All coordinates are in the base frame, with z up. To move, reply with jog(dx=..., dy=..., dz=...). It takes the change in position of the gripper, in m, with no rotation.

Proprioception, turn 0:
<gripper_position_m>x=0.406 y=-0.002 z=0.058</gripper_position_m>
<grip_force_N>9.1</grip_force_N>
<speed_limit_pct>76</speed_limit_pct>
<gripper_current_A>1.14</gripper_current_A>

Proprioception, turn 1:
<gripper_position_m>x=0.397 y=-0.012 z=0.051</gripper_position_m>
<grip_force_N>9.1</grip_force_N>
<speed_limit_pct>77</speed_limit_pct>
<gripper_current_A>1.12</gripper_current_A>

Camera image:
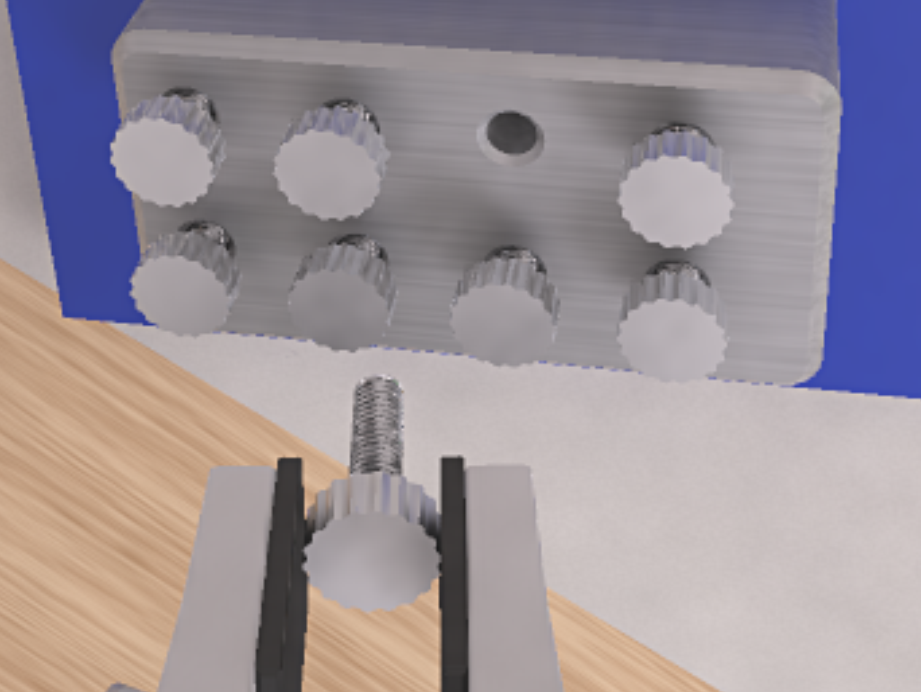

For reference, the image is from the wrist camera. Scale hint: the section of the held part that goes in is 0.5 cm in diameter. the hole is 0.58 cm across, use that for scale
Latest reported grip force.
9.1 N
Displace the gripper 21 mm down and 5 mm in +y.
jog(dx=0.000, dy=0.005, dz=-0.021)
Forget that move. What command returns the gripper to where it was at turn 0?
jog(dx=0.009, dy=0.010, dz=0.007)
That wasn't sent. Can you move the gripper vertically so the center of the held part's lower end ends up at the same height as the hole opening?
jog(dx=0.000, dy=0.000, dz=-0.033)
